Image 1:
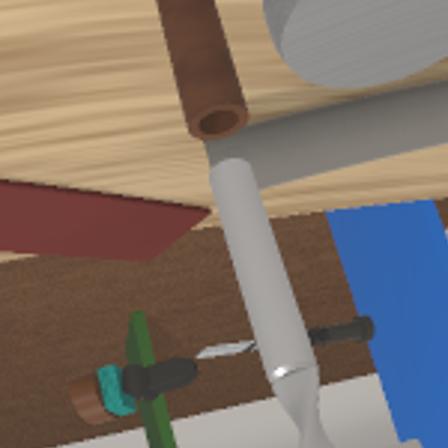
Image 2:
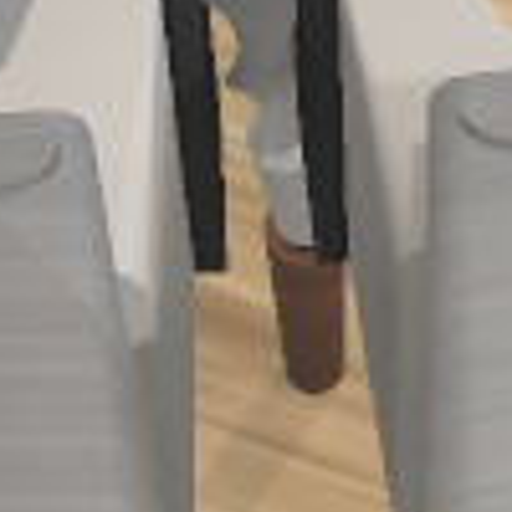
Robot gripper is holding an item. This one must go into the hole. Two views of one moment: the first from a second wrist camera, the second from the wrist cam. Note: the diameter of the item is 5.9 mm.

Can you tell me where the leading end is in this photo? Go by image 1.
(228, 170)

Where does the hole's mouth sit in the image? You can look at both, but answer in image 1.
(218, 122)

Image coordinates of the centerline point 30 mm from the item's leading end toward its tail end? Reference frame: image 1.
(291, 369)

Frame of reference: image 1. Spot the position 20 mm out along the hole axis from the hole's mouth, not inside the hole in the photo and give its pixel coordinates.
(253, 244)

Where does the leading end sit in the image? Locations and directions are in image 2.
(305, 219)

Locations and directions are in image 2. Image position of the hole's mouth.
(305, 227)

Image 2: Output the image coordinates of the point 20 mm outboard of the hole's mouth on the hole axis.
(299, 149)

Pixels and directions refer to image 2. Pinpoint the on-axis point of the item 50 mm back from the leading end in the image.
(260, 48)

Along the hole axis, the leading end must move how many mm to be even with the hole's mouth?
9.8 mm

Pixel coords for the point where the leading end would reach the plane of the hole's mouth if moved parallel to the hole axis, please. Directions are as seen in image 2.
(307, 253)

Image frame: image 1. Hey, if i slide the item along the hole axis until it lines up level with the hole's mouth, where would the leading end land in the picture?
(212, 111)

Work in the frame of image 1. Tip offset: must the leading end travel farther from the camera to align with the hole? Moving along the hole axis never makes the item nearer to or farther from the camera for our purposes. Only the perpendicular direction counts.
yes

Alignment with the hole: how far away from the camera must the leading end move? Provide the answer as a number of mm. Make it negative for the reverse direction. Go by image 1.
3.2

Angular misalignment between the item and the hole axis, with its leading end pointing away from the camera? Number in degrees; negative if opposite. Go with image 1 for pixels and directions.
10.0

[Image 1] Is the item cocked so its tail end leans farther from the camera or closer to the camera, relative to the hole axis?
closer
